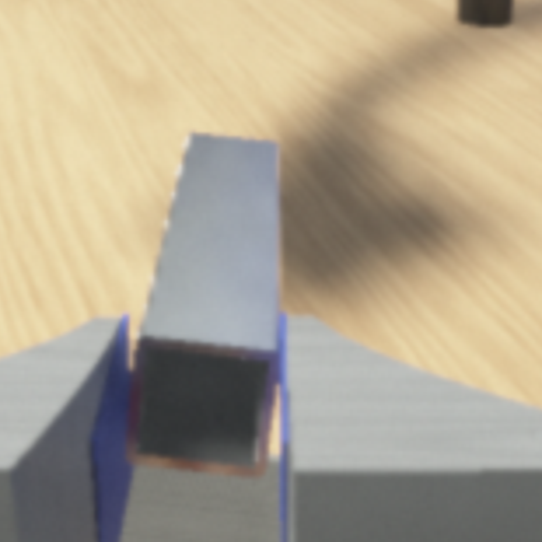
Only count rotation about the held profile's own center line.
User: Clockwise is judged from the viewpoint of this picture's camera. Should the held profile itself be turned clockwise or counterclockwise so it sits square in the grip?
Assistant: counterclockwise

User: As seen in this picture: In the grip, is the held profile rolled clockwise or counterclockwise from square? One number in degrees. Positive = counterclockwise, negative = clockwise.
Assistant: -7

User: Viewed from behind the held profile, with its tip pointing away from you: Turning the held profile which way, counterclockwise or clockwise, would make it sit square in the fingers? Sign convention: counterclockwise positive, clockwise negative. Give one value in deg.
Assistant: +7
